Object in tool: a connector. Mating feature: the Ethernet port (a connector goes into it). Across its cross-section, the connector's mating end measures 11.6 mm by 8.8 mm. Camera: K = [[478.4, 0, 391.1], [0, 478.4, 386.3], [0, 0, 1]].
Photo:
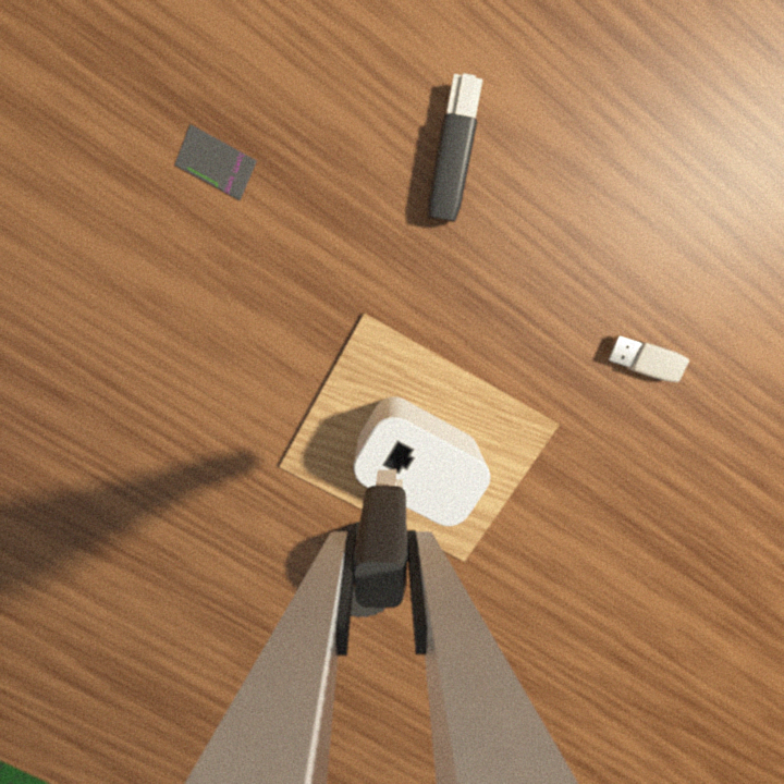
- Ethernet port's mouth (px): (398, 457)
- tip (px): (386, 485)
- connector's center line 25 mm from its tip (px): (384, 521)
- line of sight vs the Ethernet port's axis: 23.0 deg
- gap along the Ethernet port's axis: 40.6 mm
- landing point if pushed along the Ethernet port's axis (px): (387, 442)

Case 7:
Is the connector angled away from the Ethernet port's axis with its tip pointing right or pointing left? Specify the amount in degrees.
right, 1.4 deg

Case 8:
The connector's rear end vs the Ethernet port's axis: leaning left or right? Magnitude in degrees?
left, 1.4 deg

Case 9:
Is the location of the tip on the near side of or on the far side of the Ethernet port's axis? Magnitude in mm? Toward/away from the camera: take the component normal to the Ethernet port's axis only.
near side, 6.9 mm

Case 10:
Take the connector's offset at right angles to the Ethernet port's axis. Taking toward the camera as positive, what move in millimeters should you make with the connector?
-6.9 mm

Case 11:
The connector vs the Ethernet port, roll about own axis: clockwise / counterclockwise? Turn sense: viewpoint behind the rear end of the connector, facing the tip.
counterclockwise

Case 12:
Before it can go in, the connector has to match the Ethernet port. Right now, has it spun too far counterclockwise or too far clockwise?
counterclockwise

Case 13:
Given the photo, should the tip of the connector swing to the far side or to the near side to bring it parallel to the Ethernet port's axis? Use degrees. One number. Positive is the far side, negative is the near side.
-1.4
